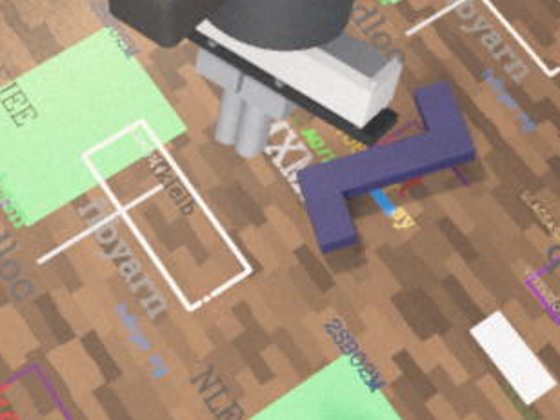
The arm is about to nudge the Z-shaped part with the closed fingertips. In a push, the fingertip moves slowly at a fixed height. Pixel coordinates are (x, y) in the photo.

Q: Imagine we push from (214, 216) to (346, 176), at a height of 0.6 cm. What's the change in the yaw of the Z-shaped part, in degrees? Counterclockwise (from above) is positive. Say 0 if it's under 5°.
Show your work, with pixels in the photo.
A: In the photo, it goes mostly right.
The center of mass is at (385, 165).
The push's line passes through the center of mass.
Pushing right, through the center of mass, slides it with almost no turn.
Answer: 0
